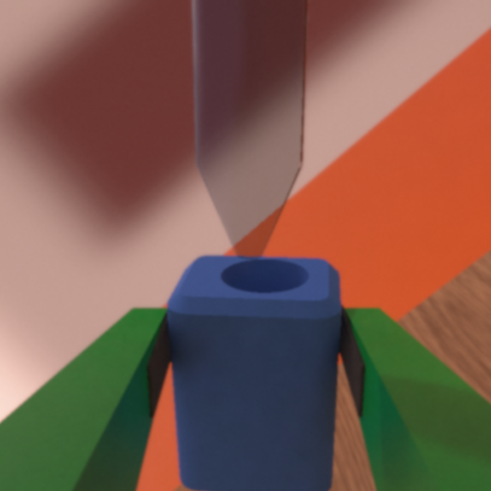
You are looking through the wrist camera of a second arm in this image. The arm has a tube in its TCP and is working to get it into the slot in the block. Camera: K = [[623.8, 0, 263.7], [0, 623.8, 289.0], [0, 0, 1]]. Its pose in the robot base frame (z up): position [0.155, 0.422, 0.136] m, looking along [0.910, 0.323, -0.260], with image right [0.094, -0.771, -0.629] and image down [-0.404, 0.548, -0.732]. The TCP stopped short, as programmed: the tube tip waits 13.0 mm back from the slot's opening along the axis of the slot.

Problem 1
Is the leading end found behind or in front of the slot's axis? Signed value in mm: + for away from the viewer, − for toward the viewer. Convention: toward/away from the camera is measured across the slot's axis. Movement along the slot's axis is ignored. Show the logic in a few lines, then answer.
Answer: Leading end at (249, 255), slot at (264, 274)
Gap along the axis ≈ 13.0 mm
Pushed straight in, it lands at (250, 332)
Its miss has a component of 56.4 px toward the viewer
Scale that way ≈ 2.39 px/mm
Offset = 56.4 / 2.39 = 23.6 mm
=> -23.6

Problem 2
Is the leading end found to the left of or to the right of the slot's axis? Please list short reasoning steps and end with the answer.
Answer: Leading end at (249, 255), slot at (264, 274)
Gap along the axis ≈ 13.0 mm
Pushed straight in, it lands at (250, 332)
Its miss has a component of 15.1 px to the left
Scale that way ≈ 5.67 px/mm
Offset = 15.1 / 5.67 = 2.7 mm
=> left

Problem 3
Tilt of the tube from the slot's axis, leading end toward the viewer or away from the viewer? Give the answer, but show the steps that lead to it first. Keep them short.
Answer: If it were straight, the tube would be seen about 69° from end-on
It's seen about 73° from end-on
Its rear end leans 73 - 69 = 4° away from the viewer, so its leading end points toward the viewer
=> toward

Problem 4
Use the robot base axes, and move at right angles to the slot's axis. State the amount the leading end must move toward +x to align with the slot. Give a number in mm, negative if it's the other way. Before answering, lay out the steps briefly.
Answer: Move to the right ≈ 2.7 mm, along [0.11, -0.77, -0.63]
Move away from the viewer ≈ 23.6 mm, along [0.99, 0.08, 0.07]
x: 2.7 × 0.11 + 23.6 × 0.99 = 23.7 mm
=> +23.7

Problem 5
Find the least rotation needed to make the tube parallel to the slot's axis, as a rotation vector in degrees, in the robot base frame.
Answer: [-1, -3, -3]

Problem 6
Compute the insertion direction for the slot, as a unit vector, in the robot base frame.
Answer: [0.00, 0.63, -0.78]

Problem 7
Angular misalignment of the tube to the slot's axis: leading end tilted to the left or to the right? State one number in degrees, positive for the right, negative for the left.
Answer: -1

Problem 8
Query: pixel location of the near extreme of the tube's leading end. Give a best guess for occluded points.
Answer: (248, 259)

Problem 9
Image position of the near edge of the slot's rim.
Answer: (265, 293)

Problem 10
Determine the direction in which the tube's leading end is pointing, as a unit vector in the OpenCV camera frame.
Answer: [-0.01, 0.94, 0.34]

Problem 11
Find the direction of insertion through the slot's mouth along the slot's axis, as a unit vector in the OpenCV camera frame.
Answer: [0.00, 0.91, 0.41]
